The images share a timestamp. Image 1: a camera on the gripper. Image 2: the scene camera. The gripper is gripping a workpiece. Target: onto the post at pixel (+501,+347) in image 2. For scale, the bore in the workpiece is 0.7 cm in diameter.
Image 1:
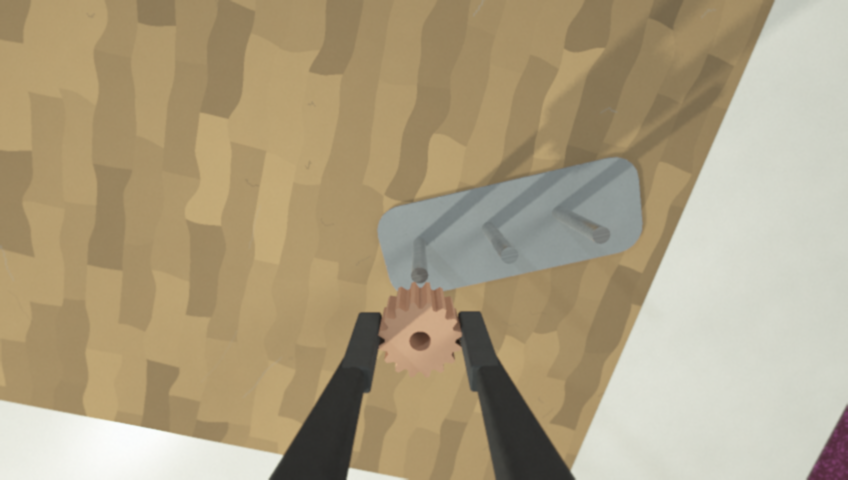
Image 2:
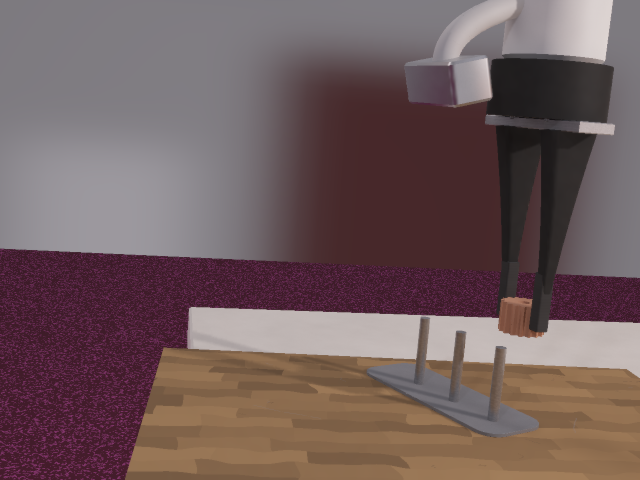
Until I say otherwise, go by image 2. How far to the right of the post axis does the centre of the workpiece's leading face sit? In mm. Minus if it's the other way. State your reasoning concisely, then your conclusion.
Leading end at (520, 331), post at (501, 347)
Gap along the axis ≈ 9.4 mm
Pushed straight on, it lands at (518, 346)
Its miss has a component of 17.3 px to the right
Scale that way ≈ 1.74 px/mm
Offset = 17.3 / 1.74 = 9.9 mm
Final answer: 9.9
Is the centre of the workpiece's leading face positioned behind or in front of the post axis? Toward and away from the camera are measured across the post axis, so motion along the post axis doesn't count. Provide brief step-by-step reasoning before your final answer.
Image 2: leading end at (520, 331), post at (501, 347)
Image 1: leading end at (419, 316), post at (419, 275)
Let g be the gap along the axis, d the offset away from image 2's camera, and s the offset to the right in image 2
s ≈ 10.0 mm
In image 2 it looks 10.9 mm out along the axis: 0.97 g + 0.26 d = 10.9
In image 1 it looks 0.0 mm across the axis (right is positive): 0.82 d - 0.57 s = 0.0
Solving: g = 9.4 mm, d = 7.0 mm
Final answer: behind
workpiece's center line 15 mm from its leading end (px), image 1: (420, 336)
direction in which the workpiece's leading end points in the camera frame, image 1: [-0.01, -0.26, 0.97]
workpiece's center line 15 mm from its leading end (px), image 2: (523, 307)
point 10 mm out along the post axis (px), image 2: (503, 331)
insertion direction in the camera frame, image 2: [-0.08, 0.98, 0.16]
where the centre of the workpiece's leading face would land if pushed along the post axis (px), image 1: (419, 305)
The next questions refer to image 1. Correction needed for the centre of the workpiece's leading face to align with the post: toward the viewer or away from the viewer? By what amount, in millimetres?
toward, 12.2 mm
